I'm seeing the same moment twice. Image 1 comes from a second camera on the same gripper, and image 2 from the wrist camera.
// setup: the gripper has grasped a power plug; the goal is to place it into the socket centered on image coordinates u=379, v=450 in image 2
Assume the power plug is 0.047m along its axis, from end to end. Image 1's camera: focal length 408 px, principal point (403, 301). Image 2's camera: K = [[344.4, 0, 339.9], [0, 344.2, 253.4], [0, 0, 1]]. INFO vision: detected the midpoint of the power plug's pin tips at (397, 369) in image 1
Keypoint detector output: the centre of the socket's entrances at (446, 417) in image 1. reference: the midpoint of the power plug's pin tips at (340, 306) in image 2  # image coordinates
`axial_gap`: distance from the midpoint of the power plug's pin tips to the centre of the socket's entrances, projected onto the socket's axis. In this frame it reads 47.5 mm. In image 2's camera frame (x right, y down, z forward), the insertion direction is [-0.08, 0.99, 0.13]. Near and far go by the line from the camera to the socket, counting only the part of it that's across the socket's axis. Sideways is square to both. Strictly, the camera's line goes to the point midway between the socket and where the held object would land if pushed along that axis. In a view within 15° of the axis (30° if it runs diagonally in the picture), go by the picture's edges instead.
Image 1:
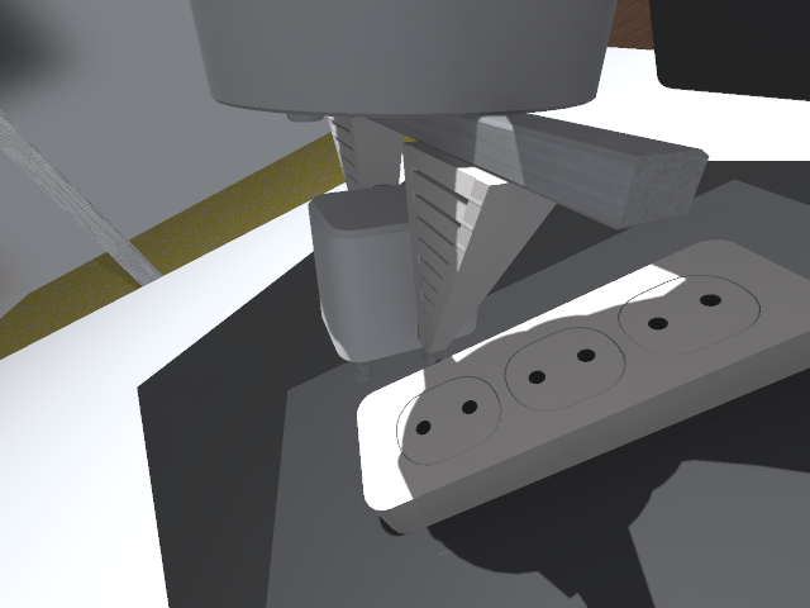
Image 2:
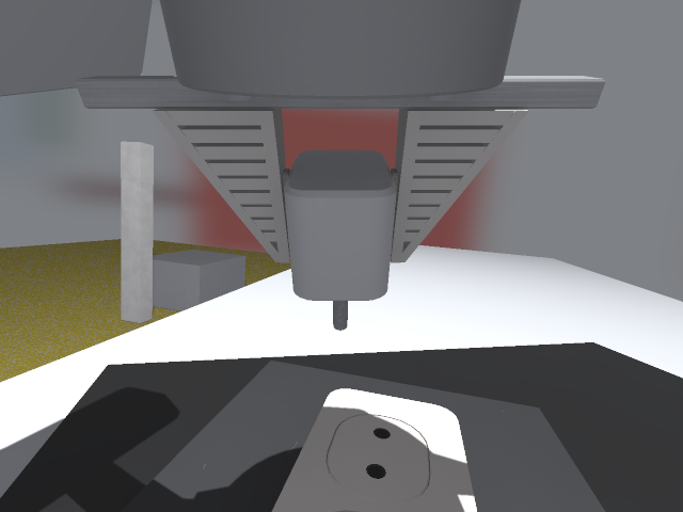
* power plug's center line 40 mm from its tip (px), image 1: (396, 232)
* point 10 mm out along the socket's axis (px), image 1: (436, 401)
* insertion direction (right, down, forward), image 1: [0.41, 0.72, 0.55]
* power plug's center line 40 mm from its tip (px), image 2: (340, 192)
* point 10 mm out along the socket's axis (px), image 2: (382, 423)
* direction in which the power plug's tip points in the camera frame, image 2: [0.00, 0.85, 0.53]
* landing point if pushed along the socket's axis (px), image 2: (329, 438)
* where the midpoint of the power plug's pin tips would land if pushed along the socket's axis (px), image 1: (456, 458)
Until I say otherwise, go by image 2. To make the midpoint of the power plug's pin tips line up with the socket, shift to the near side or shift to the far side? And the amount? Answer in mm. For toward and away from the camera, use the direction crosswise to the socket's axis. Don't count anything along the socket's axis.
near side, 3 mm
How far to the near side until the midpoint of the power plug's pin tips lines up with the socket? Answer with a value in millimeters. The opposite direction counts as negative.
+3
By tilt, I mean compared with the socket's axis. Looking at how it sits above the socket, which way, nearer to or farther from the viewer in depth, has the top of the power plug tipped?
Toward the viewer
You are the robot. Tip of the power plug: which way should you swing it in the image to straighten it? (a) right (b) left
b
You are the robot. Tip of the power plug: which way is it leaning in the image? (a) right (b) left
a
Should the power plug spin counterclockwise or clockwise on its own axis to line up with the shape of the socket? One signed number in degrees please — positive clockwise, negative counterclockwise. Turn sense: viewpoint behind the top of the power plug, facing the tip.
+13
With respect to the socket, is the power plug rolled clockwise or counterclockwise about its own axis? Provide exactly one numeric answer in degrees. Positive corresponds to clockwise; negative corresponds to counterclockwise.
-13
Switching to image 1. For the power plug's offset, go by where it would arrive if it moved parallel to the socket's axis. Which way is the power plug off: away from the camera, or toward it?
toward
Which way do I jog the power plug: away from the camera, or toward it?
away
